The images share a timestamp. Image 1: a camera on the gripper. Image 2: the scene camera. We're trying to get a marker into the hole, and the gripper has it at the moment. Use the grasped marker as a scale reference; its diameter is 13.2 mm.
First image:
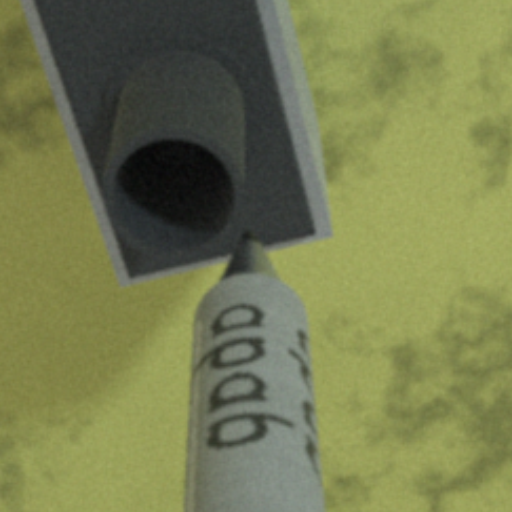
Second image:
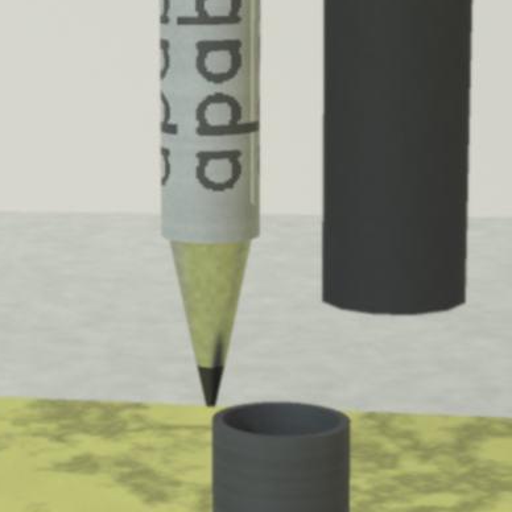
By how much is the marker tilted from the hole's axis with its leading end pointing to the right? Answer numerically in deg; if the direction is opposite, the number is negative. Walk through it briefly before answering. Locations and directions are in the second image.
Leading end at [210, 406]
50 mm back along its center line: [209, 42]
If it were straight, that would be at [209, 42]
The difference has a component of 0.0 px to the left
At about 7.63 px/mm, that's 0.0 / 7.63 = 0.0 mm
Its back end leans asin(0.0 / 50) = 0° that way
Answer: 0

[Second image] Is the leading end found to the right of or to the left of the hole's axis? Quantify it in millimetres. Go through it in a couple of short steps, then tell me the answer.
Leading end at [210, 406], hole at [280, 419]
Gap along the axis ≈ 0.1 mm
Pushed straight in, it lands at [210, 407]
Its miss has a component of 70.0 px to the left
Scale that way ≈ 7.48 px/mm
Offset = 70.0 / 7.48 = 9.4 mm
Answer: 9.4 mm left

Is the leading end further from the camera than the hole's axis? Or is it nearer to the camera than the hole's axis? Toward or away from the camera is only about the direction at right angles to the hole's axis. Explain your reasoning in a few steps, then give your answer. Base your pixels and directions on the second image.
The second image: leading end at [210, 406], hole at [280, 419]
The first image: leading end at [249, 233], hole at [173, 196]
Let g be the gap along the axis, d the offset away from the second image's camera, and s the offset to the right in the second image
s ≈ -9.4 mm
In the second image it looks 1.7 mm out along the axis: 0.96 g + 0.27 d + 0.01 s = 1.7
In the first image it looks 3.8 mm out along the axis: 0.41 g + 0.9 d + 0.15 s = 3.8
Solving: g = 0.3 mm, d = 5.7 mm
Answer: further
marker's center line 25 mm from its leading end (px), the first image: [250, 328]
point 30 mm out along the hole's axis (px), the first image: [162, 308]
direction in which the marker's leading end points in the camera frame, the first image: [-0.01, -0.53, 0.85]
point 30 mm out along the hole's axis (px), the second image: [281, 198]
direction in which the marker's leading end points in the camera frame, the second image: [0.04, 0.98, 0.19]
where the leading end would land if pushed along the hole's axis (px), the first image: [249, 233]

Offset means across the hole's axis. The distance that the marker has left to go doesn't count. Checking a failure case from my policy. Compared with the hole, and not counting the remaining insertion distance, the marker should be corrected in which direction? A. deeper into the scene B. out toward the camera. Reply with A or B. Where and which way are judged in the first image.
B

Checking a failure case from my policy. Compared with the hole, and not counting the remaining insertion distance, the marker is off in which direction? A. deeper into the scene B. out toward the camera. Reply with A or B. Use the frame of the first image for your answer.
A
